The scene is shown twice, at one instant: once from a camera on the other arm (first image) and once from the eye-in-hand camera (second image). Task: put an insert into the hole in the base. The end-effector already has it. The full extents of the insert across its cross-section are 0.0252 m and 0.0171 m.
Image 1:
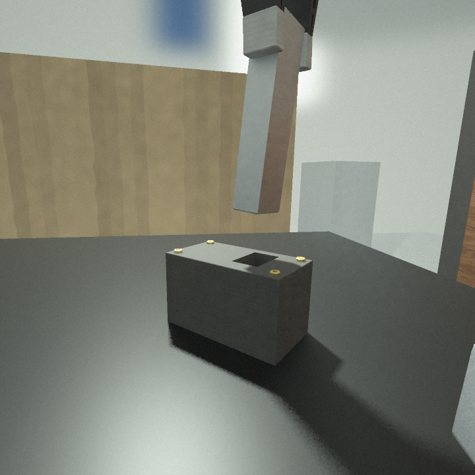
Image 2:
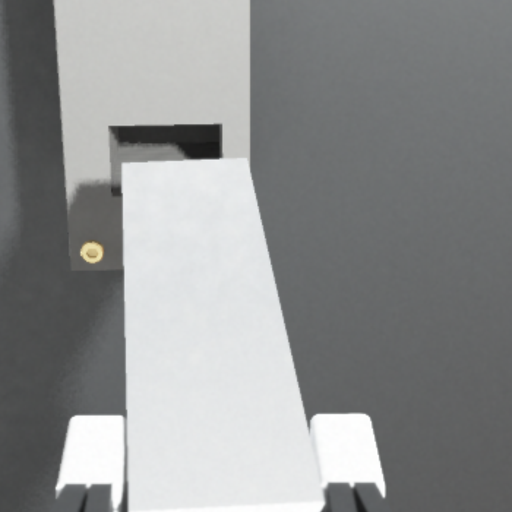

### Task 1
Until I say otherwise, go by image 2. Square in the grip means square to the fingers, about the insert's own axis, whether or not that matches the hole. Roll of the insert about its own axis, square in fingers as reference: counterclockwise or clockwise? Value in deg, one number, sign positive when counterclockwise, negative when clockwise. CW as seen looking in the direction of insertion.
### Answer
0

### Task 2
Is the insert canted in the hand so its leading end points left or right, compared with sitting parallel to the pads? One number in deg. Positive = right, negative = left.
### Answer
-4

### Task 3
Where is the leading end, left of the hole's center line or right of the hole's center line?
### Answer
right

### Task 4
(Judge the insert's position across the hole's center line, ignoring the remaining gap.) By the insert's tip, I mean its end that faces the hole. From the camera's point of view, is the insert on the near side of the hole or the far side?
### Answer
The near side.

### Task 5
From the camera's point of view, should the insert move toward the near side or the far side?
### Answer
Toward the far side.

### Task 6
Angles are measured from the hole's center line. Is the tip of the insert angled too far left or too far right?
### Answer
Too far left

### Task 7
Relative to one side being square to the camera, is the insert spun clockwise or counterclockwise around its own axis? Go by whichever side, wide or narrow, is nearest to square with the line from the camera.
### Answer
clockwise

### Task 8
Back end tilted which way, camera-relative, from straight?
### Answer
Away from the camera.

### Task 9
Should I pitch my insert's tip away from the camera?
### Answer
Yes.
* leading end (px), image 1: [256, 211]
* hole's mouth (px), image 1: [256, 258]
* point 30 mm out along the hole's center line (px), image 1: [257, 208]
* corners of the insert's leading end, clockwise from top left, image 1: [234, 209], [255, 208], [276, 212], [256, 214]
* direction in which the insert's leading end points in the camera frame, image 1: [-0.11, 0.97, 0.21]
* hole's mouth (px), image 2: [166, 160]
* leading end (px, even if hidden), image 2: [185, 195]
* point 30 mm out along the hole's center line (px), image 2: [164, 216]
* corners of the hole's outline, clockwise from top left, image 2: [108, 125], [222, 123], [223, 194], [111, 196]
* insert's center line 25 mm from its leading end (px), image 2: [192, 258]
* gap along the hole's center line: 27.7 mm
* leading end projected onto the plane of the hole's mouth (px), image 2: [185, 145]
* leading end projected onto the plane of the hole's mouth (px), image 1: [254, 256]

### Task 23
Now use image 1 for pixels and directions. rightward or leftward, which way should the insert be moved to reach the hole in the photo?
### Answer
rightward

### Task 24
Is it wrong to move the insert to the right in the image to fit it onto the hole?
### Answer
No
